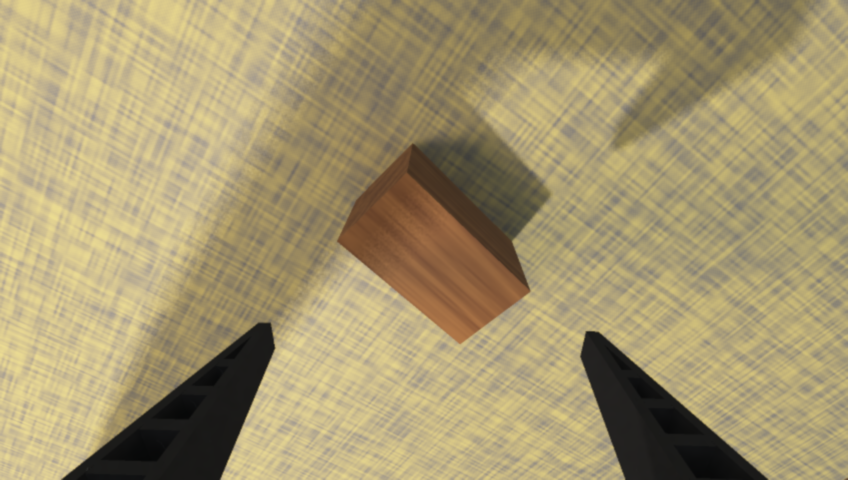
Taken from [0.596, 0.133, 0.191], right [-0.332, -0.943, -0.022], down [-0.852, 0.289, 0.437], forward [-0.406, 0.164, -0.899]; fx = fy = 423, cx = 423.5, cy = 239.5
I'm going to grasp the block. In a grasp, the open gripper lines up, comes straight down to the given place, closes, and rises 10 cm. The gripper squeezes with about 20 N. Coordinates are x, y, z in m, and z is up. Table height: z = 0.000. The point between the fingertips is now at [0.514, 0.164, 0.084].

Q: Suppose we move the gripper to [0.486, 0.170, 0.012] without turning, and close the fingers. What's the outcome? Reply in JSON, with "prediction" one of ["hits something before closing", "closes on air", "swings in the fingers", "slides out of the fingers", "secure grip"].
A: {"prediction": "slides out of the fingers"}
